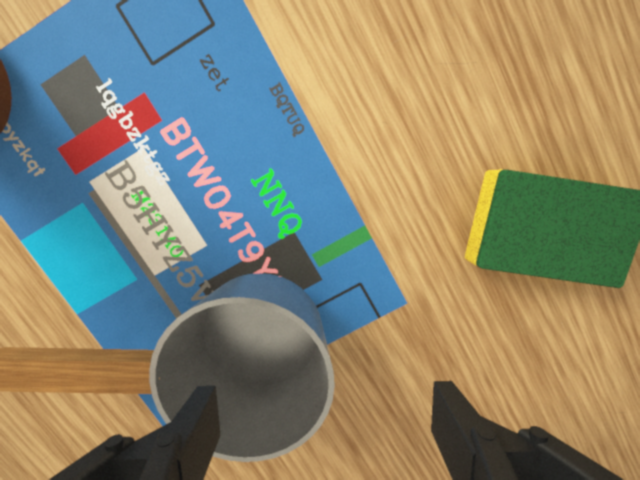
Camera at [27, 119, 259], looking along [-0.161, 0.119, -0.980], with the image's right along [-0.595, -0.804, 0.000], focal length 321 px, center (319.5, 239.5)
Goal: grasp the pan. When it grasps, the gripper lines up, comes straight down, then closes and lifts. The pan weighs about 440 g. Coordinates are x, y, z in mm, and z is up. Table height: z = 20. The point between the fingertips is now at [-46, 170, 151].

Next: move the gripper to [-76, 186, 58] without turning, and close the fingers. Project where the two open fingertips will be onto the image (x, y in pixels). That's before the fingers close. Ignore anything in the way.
[271, 356] and [390, 354]

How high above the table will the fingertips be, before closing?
38 mm

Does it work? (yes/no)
yes

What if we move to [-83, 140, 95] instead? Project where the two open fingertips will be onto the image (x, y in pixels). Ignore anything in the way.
[332, 357] and [478, 354]

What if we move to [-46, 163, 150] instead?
[234, 399] and [447, 394]
